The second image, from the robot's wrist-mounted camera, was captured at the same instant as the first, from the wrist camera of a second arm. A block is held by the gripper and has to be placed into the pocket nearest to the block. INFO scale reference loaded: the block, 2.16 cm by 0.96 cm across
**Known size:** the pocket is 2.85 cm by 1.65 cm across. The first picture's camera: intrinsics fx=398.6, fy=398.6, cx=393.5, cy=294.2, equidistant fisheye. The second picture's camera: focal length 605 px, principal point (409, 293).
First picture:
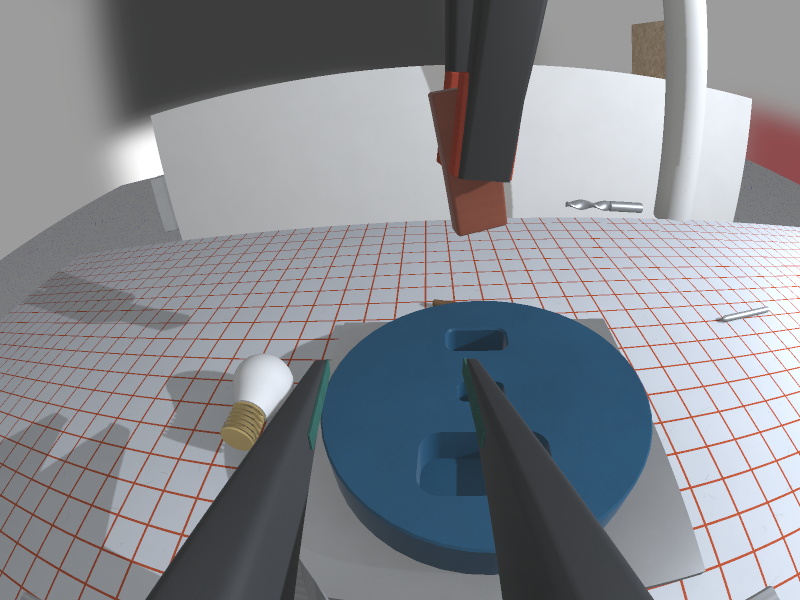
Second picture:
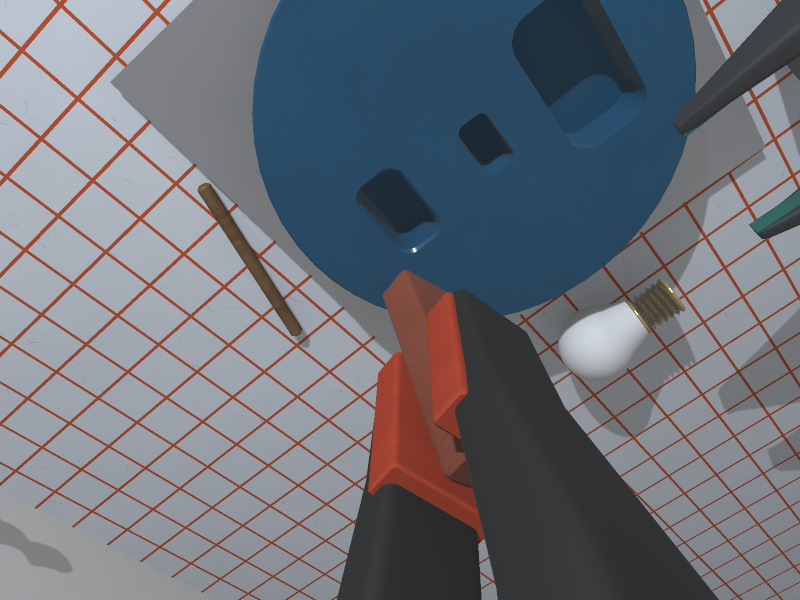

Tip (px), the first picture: (479, 227)
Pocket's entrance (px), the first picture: (476, 338)
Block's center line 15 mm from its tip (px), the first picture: (475, 192)
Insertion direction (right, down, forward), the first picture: [0.08, 0.85, 0.52]
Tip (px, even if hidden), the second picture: (425, 299)
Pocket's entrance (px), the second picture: (399, 212)
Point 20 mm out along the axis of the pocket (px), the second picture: (406, 237)
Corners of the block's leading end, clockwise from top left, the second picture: (403, 270), (464, 303), (444, 325), (384, 294)
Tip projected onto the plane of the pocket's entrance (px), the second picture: (402, 210)
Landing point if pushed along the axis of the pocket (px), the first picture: (477, 339)
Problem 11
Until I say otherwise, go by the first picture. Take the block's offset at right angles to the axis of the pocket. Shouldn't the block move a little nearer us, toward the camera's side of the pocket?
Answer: No
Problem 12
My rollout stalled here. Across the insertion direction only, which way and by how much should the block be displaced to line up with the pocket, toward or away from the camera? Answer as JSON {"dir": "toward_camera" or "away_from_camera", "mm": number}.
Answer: {"dir": "away_from_camera", "mm": 1.0}
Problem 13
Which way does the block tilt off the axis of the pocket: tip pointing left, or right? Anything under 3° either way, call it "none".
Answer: Right
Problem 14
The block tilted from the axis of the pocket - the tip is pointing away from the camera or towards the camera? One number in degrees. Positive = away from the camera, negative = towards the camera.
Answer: +4
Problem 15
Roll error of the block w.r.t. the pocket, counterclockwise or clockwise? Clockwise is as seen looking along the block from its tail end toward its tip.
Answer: Counterclockwise
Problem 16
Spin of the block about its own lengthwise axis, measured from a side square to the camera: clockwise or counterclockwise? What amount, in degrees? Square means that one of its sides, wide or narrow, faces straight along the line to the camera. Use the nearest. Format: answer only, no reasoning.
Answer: Counterclockwise, 17°
